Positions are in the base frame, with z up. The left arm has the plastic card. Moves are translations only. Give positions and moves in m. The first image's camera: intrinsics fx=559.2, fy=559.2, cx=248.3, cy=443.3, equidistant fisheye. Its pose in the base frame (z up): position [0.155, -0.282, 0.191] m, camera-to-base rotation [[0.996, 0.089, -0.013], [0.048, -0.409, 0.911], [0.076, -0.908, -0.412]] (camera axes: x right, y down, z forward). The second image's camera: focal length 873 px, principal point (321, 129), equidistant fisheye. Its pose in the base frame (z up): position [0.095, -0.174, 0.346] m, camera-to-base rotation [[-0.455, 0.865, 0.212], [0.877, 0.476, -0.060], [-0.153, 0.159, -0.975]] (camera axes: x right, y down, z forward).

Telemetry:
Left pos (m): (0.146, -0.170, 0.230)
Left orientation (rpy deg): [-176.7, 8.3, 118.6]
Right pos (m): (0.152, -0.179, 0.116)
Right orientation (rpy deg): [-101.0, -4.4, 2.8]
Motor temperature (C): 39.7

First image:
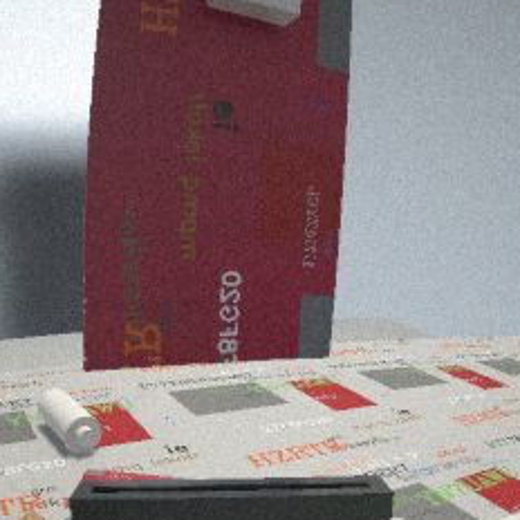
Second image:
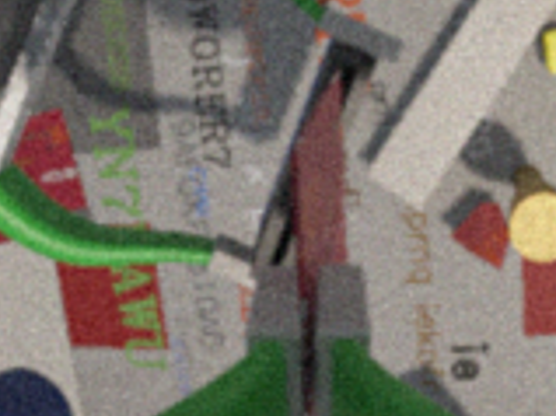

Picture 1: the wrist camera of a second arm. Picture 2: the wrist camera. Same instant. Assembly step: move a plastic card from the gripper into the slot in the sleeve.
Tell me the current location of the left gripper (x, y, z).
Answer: (0.146, -0.170, 0.230)
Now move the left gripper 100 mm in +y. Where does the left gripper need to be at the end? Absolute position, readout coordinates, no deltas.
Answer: (0.146, -0.070, 0.230)
